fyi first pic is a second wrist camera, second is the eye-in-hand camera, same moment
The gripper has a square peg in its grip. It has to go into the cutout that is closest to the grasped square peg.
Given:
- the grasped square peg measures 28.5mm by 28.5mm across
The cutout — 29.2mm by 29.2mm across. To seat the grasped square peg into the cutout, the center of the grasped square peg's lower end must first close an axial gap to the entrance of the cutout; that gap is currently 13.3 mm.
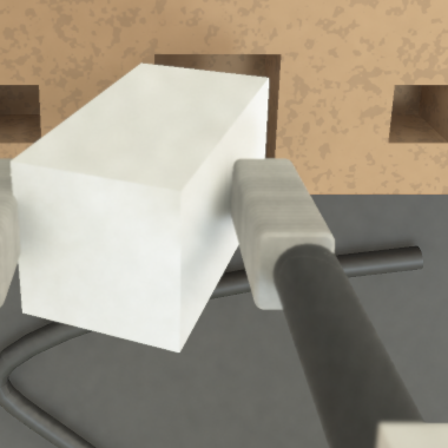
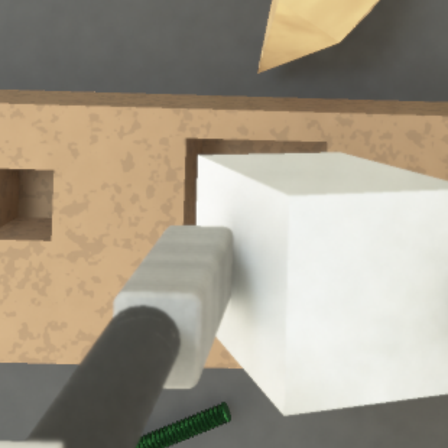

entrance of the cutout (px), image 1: (215, 114)
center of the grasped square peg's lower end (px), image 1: (201, 131)
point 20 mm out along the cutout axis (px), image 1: (224, 145)
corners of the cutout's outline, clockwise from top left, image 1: (154, 54), (281, 54), (274, 171), (153, 171)
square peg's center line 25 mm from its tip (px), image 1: (161, 179)
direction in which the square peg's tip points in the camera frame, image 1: [0.38, -0.34, 0.86]
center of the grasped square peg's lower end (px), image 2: (269, 228)
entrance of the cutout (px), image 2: (254, 211)
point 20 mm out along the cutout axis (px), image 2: (243, 233)
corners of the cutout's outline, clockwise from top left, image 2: (185, 138), (327, 142), (323, 284), (181, 280)
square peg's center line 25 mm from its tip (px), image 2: (313, 254)
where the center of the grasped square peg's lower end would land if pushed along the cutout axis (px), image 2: (275, 214)
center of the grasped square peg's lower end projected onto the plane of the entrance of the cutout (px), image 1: (197, 112)
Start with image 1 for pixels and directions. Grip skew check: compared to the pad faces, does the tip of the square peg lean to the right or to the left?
right
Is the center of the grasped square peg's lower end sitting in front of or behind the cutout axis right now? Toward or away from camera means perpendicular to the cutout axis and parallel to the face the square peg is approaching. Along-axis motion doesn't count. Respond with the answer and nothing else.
in front
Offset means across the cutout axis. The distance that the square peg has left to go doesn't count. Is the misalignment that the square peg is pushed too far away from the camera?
No
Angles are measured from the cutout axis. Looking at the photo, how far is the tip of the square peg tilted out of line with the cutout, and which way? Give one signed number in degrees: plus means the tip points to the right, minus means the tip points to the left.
22.0°
